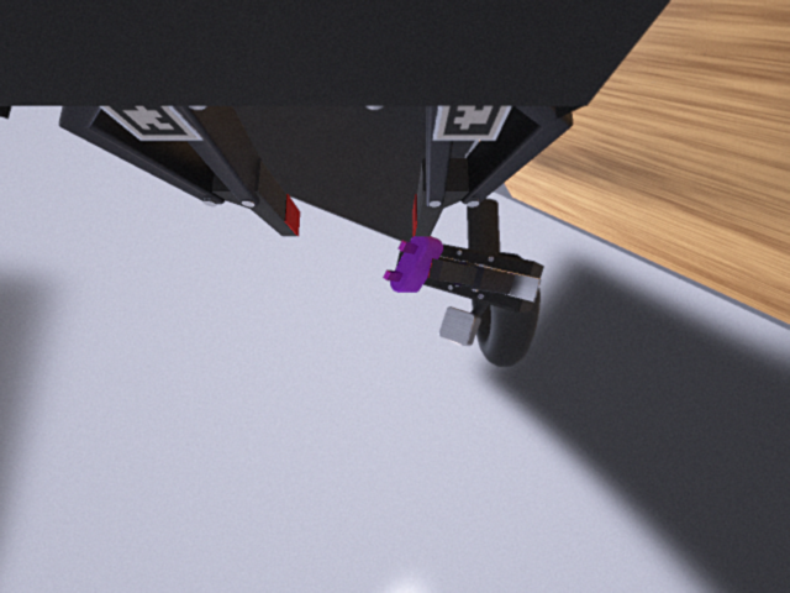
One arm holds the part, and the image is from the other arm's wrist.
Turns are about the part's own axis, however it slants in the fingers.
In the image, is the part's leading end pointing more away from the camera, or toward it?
toward

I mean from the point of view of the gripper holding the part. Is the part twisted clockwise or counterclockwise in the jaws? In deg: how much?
counterclockwise, 19°
